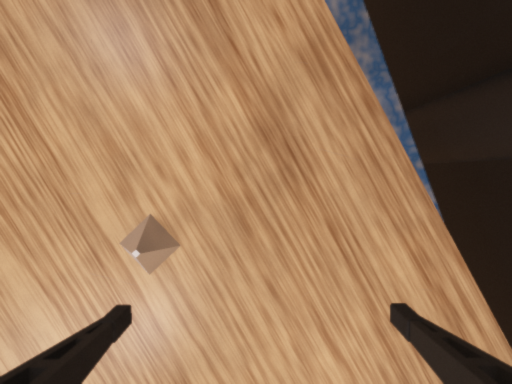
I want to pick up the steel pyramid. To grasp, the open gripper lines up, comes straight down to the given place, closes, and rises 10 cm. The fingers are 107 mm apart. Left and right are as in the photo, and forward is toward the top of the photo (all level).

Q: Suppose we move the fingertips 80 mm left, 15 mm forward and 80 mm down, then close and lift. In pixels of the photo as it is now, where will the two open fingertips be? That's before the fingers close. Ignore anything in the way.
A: (64, 237) and (220, 236)

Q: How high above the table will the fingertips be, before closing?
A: 14 mm

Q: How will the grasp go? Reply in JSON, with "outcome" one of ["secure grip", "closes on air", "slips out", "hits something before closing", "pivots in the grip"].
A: {"outcome": "slips out"}
